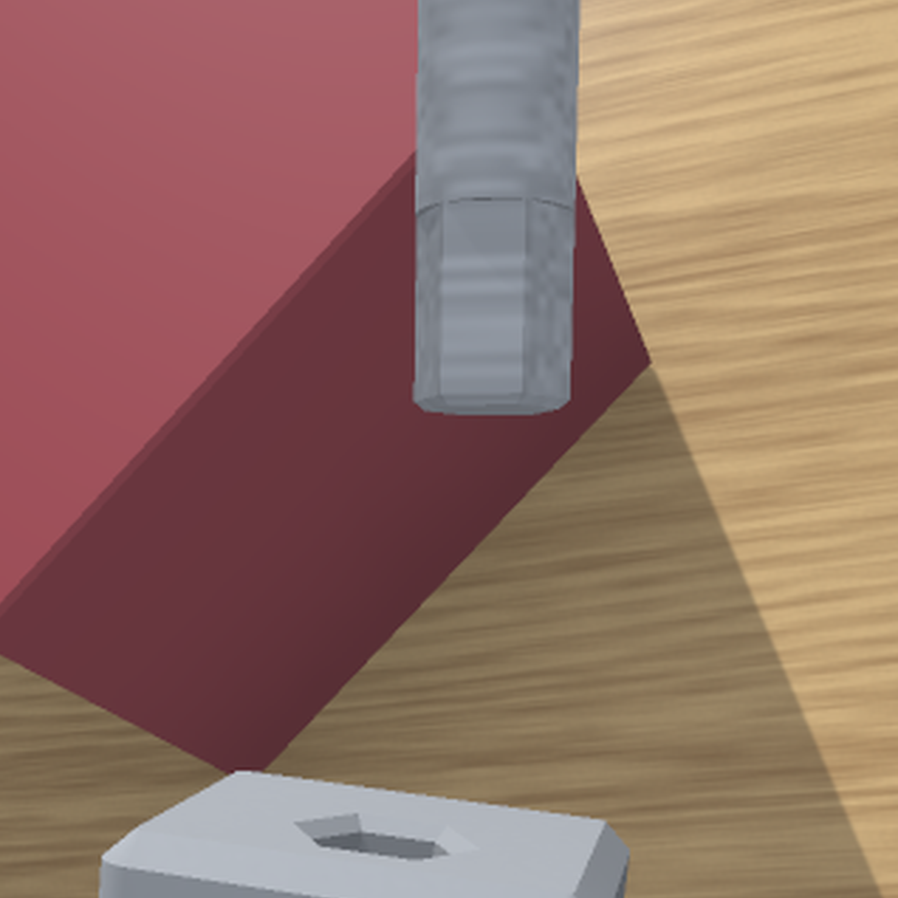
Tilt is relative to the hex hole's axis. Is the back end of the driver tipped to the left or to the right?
left
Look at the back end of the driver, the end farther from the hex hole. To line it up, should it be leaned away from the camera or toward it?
Toward it
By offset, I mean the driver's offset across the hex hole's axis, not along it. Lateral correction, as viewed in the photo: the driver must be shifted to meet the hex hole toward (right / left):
Left
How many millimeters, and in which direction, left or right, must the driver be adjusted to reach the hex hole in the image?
3.4 mm, left
